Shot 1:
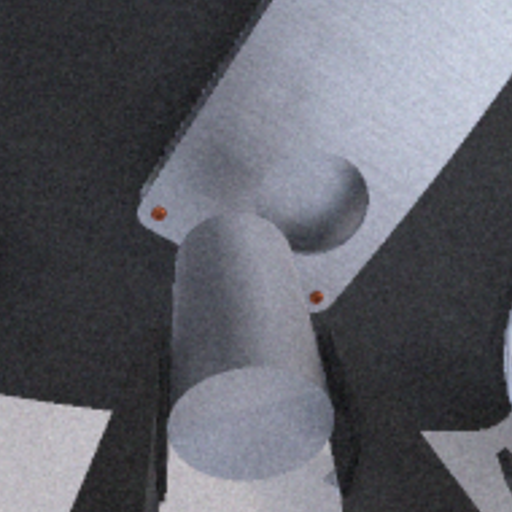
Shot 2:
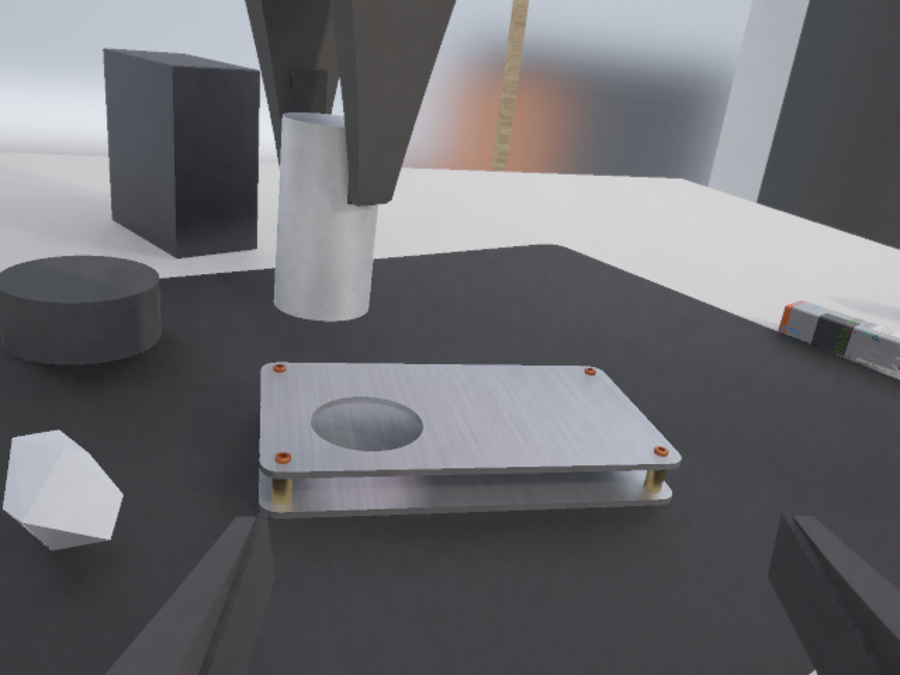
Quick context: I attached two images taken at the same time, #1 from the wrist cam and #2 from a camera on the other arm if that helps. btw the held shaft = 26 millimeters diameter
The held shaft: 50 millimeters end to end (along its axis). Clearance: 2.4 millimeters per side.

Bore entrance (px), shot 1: x=312, y=205
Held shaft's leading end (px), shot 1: x=234, y=265
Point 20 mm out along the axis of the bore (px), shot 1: x=327, y=243
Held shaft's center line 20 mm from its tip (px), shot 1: x=240, y=318
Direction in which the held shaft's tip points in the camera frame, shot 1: [0.01, -0.41, 0.91]
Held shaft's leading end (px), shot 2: x=321, y=304
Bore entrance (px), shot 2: x=367, y=422
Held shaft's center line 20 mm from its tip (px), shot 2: x=326, y=234
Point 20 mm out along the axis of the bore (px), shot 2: x=372, y=355
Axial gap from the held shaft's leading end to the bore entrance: 27 mm
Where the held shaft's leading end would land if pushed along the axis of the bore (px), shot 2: x=317, y=391
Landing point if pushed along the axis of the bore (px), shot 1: x=228, y=209
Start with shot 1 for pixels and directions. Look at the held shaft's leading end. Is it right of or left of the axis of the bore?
Left
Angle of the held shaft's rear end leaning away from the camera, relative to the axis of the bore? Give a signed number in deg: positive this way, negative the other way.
-1
